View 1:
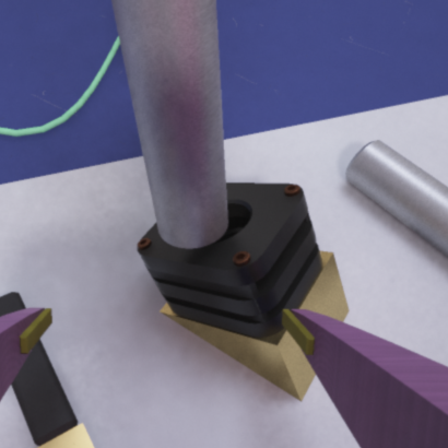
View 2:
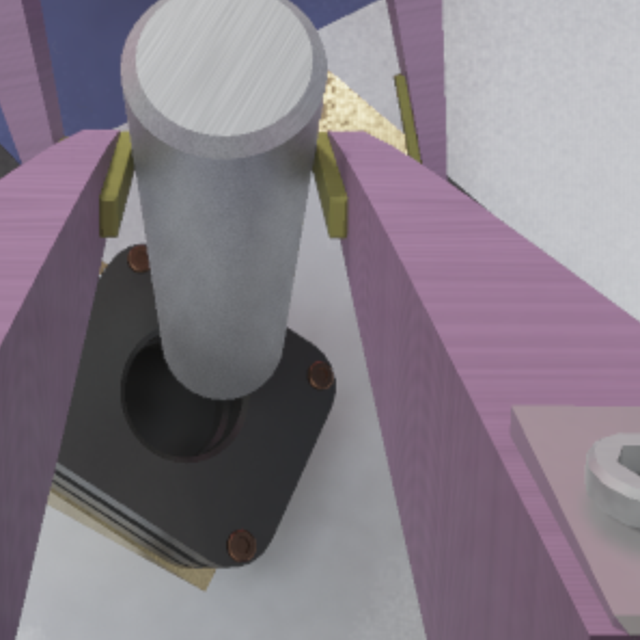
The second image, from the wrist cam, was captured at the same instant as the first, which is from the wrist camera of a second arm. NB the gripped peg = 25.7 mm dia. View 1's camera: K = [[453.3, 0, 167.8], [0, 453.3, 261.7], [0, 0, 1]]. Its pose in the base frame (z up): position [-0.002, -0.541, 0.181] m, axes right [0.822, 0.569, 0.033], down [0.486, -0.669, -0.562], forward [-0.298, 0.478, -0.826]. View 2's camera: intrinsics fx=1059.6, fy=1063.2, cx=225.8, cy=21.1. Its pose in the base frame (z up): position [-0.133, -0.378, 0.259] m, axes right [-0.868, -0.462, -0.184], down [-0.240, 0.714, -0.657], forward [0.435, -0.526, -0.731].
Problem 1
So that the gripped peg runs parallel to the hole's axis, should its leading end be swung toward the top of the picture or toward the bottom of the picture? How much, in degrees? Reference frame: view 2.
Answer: up, 6 deg

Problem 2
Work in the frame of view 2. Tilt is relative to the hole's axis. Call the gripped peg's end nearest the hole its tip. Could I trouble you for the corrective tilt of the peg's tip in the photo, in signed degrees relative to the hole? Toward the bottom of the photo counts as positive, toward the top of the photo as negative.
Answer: -6°

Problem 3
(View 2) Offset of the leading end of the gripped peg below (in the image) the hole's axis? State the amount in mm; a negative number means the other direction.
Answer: -9.8

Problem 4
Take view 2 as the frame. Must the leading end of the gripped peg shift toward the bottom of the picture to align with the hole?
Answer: yes

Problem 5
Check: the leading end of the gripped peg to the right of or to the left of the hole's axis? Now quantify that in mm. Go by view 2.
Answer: right, 6.3 mm

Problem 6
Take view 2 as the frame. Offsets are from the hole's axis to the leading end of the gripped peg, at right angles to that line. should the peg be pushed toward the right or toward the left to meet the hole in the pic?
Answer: toward the left

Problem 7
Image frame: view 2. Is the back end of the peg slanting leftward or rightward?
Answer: It slants leftward.
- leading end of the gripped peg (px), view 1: [193, 227]
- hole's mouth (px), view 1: [216, 221]
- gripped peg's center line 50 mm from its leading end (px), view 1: [176, 99]
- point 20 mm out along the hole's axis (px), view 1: [198, 177]
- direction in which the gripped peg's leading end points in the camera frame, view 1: [0.14, 0.69, 0.71]
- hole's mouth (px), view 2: [186, 390]
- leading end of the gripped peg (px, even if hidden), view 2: [222, 339]
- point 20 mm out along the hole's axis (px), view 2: [211, 375]
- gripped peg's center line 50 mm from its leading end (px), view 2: [223, 252]
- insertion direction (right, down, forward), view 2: [-0.28, 0.44, 0.85]
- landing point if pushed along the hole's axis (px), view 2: [215, 344]
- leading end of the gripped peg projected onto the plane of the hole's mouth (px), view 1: [199, 240]
